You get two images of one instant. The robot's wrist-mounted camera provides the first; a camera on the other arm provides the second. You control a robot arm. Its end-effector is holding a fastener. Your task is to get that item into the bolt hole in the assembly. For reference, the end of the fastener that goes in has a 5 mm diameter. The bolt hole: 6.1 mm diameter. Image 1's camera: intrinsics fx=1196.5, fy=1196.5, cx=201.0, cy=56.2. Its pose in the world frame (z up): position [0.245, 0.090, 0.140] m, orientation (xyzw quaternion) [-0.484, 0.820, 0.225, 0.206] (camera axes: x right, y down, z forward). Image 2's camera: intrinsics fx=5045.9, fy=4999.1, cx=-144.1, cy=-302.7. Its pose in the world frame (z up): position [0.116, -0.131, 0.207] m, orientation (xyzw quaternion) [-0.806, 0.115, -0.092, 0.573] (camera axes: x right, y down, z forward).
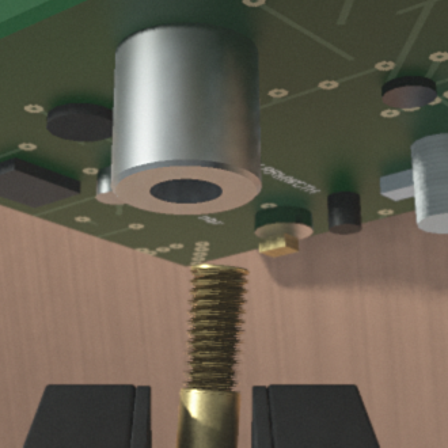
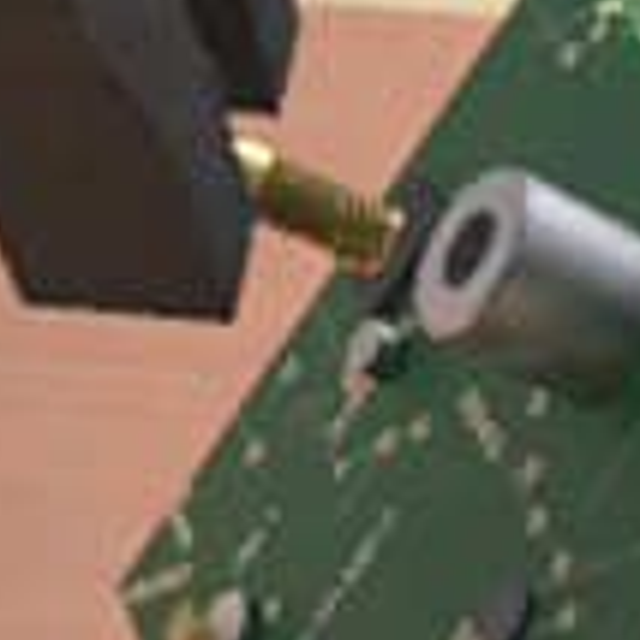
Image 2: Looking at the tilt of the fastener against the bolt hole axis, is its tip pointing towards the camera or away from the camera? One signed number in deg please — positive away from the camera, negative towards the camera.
-11

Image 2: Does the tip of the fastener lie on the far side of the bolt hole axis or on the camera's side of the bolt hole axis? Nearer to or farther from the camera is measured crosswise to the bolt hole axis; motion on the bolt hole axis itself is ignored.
camera's side

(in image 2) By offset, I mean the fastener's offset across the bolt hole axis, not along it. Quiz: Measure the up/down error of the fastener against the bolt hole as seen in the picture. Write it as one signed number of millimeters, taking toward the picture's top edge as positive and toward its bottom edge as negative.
-2.4 mm

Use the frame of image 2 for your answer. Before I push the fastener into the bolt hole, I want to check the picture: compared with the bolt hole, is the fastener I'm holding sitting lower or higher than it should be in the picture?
lower
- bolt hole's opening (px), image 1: (186, 191)
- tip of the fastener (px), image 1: (220, 267)
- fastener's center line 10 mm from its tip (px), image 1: (210, 395)
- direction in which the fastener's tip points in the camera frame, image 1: [0.08, -0.96, 0.28]
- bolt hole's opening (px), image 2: (468, 249)
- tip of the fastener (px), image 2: (382, 243)
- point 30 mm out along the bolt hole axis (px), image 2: (100, 55)
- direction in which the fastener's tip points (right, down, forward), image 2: [0.89, 0.44, 0.10]
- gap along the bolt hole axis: 6.5 mm
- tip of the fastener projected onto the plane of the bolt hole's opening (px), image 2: (461, 284)
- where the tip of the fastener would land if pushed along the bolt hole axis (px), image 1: (219, 191)
